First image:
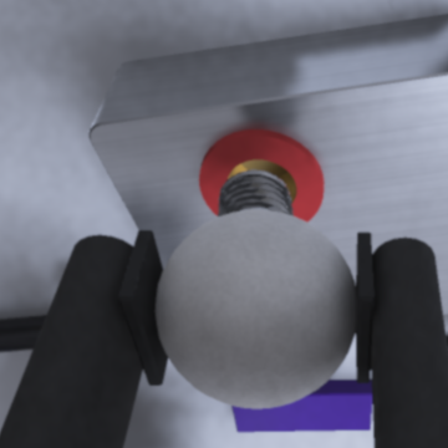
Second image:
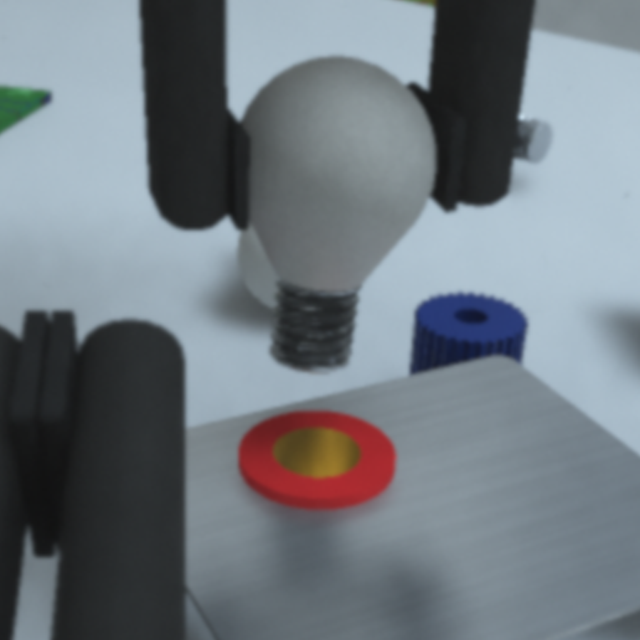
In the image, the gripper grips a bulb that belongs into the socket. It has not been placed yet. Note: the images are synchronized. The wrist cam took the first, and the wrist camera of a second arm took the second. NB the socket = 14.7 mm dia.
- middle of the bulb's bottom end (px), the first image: (255, 200)
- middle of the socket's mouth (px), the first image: (262, 188)
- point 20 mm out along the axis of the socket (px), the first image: (254, 252)
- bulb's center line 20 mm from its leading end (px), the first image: (258, 262)
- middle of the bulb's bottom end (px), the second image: (309, 358)
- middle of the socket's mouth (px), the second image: (317, 451)
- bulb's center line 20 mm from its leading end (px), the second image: (323, 240)
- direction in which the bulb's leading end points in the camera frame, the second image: [-0.10, 0.90, 0.43]
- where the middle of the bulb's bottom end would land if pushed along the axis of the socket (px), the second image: (306, 427)
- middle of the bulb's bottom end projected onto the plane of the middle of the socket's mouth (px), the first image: (261, 158)
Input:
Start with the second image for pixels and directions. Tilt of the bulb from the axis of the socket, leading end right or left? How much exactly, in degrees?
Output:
4.6° left
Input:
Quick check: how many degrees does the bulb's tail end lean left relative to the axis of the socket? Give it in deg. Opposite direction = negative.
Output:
-4.6
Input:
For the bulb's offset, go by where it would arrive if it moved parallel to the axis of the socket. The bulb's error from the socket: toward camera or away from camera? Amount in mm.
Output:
Away from camera, 7.4 mm.
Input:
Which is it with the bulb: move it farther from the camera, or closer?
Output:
Move it closer to the camera, 7.4 mm.
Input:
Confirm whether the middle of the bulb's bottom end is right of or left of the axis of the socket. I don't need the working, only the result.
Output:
left
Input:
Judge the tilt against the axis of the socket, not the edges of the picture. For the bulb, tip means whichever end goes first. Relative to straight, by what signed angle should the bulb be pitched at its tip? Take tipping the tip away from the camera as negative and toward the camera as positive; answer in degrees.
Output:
-8.0°
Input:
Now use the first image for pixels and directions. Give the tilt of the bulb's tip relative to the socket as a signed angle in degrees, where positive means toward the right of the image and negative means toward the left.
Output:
-5.4°
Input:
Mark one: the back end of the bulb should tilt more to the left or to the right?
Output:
left
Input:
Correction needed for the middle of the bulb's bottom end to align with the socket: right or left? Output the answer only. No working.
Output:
right
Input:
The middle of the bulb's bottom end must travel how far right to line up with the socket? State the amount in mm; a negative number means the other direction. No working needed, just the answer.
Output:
1.1
